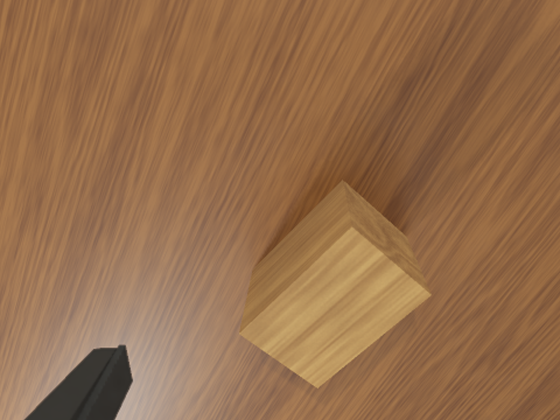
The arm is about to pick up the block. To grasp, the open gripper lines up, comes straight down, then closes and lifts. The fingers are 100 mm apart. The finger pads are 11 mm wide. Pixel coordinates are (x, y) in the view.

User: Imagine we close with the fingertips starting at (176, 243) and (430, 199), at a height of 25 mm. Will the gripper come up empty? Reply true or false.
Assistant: true
